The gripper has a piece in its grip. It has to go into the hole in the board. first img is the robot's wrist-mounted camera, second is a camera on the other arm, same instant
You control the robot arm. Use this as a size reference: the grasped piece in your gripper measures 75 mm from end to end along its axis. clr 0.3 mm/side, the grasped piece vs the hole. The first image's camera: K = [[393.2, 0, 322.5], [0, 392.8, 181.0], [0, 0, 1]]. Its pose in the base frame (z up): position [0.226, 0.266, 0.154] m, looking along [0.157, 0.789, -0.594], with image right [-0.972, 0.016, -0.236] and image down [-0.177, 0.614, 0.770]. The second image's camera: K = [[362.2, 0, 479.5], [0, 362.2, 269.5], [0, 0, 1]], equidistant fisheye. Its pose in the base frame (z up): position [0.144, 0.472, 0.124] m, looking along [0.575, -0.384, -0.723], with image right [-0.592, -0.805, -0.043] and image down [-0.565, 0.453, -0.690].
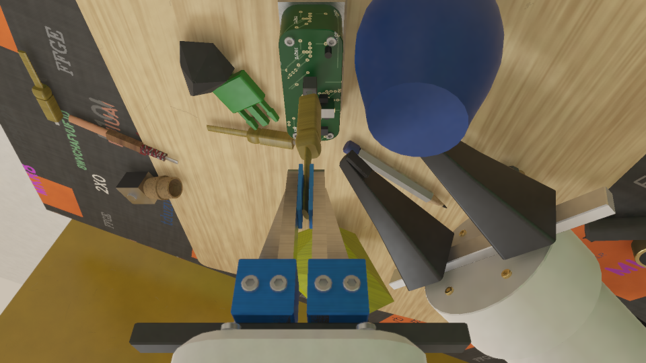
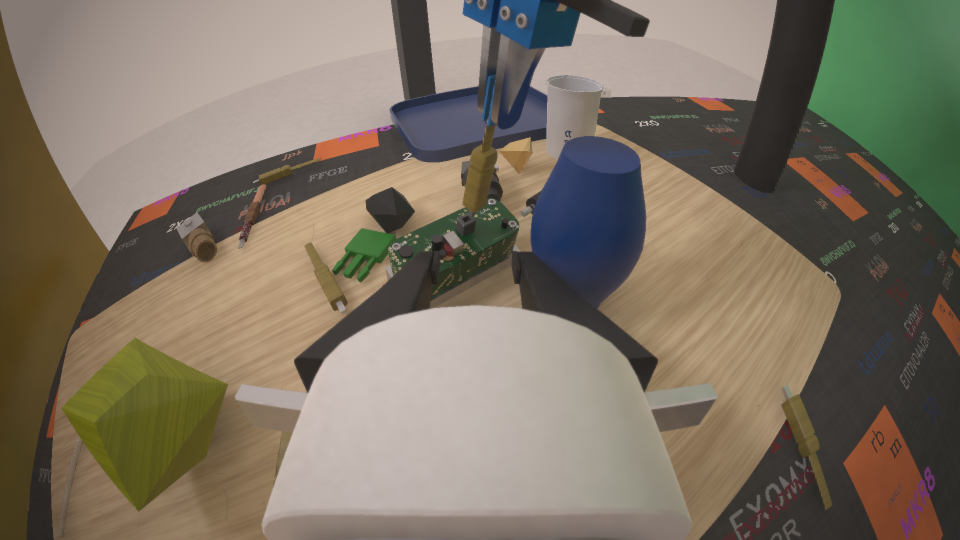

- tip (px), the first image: (310, 93)
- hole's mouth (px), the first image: (309, 94)
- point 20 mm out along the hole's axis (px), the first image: (309, 123)
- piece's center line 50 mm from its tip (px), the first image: (307, 165)
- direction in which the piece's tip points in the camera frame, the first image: [0.00, -0.74, 0.68]
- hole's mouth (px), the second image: (466, 219)
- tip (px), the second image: (471, 215)
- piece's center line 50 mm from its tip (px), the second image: (489, 135)
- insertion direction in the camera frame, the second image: [-0.09, 0.54, 0.84]
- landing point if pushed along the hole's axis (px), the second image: (471, 217)
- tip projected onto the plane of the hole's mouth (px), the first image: (310, 90)

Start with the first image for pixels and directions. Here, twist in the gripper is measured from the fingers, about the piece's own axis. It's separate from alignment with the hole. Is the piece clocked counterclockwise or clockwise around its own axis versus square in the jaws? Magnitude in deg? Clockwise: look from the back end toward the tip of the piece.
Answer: Can't tell exactly from this view: probably between 4.0° clockwise and 33.0° counterclockwise. A closer look or another angle would help.

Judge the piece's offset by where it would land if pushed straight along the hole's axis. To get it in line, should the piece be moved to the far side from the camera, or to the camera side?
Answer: To the far side from the camera, 2.7 mm.

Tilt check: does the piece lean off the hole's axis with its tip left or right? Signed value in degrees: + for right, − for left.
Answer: 0.4

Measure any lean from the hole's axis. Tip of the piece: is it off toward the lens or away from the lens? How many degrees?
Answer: Away from the lens, 5.0°

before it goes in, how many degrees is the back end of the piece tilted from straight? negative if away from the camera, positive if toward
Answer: +5.0°

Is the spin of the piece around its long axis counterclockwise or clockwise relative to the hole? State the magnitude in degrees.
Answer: Can't tell exactly from this view: somewhere between 8.0° clockwise and 29.0° counterclockwise. A closer look or another angle would help.

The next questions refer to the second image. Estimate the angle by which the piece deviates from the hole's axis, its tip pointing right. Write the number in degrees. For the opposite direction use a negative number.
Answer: -3.8

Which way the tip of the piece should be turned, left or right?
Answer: It should be turned to the right.

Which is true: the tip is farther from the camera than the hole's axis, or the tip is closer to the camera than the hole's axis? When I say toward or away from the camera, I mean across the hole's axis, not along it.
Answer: farther
